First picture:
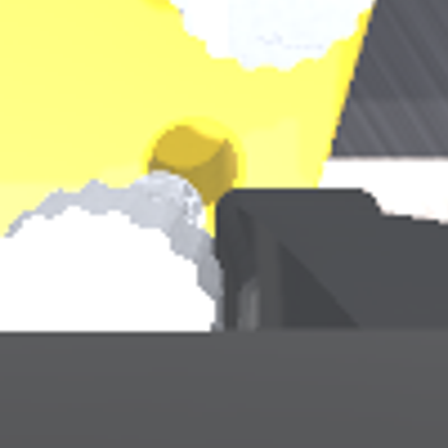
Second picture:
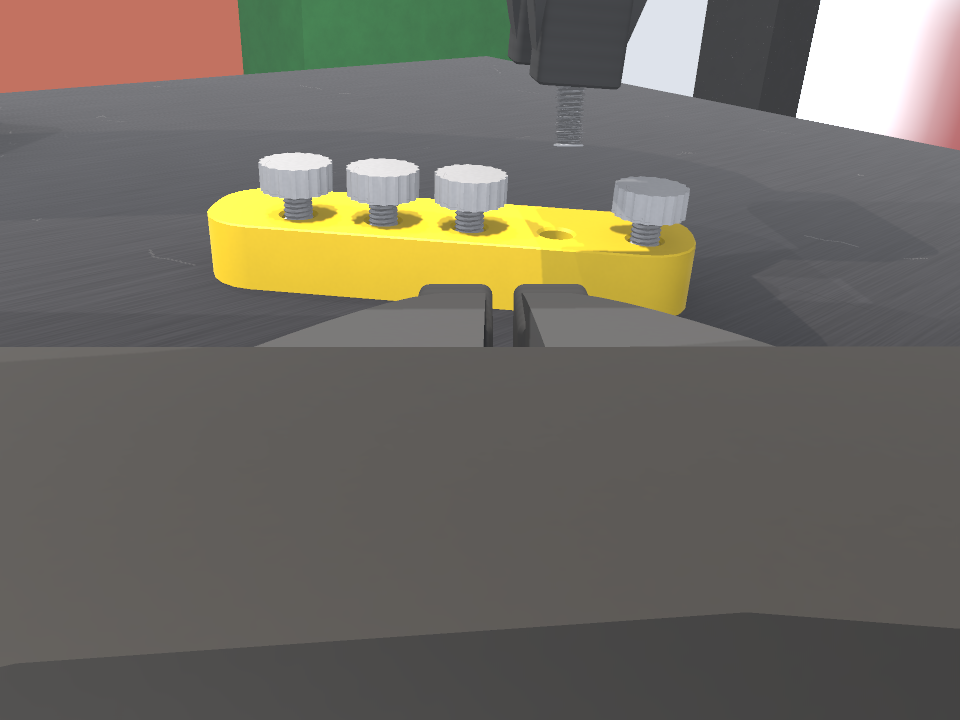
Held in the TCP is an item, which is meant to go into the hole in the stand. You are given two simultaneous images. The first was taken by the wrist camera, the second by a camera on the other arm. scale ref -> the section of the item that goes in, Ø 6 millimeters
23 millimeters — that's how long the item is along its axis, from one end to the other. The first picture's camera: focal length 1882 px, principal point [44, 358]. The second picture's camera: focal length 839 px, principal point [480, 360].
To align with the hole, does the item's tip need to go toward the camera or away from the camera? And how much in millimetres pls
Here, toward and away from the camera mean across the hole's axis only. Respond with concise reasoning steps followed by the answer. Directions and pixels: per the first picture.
The first picture: tip at [162, 213], hole at [193, 168]
The second picture: tip at [568, 146], hole at [556, 233]
Let g be the gap along the axis, d the offset away from the first picture's camera, and s the offset to the right in the first picture
s ≈ -2.8 mm
In the first picture it looks 2.4 mm out along the axis: 0.28 g + 0.96 d + 0.03 s = 2.4
In the second picture it looks 16.8 mm out along the axis: 0.95 g - 0.14 d - 0.28 s = 16.8
Solving: g = 16.5 mm, d = -2.2 mm
Answer: Away, 2.2 mm

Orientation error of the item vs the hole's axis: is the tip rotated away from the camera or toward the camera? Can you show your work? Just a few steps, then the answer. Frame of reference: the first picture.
Tip at [162, 213]
20 mm back along its center line: [100, 316]
If it were straight, that would be at [178, 320]
The difference has a component of 15.9 px toward the camera
At about 16.64 px/mm, that's 15.9 / 16.64 = 1.0 mm
Its rear end leans asin(1.0 / 20) = 3° that way, so its tip points away from the camera
Answer: Away

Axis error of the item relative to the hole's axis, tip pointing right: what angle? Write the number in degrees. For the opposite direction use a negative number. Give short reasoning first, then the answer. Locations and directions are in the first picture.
Tip at [162, 213]
20 mm back along its center line: [100, 316]
If it were straight, that would be at [178, 320]
The difference has a component of 76.5 px left
At about 17.77 px/mm, that's 76.5 / 17.77 = 4.3 mm
Its rear end leans asin(4.3 / 20) = 12° that way, so its tip points right
Answer: 12

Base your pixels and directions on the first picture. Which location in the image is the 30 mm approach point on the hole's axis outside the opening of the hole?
[225, 307]

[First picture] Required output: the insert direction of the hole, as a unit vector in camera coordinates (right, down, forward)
[0.01, -0.37, 0.93]

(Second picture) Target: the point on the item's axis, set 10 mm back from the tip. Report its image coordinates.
[570, 92]

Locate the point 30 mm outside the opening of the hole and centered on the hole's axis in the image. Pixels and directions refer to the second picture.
[570, 76]

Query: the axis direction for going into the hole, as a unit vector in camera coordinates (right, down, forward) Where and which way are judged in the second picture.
[-0.04, 0.89, 0.46]

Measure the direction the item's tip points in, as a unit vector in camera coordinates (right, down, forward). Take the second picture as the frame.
[-0.02, 0.97, 0.25]

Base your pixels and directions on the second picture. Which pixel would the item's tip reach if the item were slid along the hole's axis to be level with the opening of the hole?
[560, 227]

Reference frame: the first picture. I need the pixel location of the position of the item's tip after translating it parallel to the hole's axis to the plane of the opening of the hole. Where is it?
[151, 147]
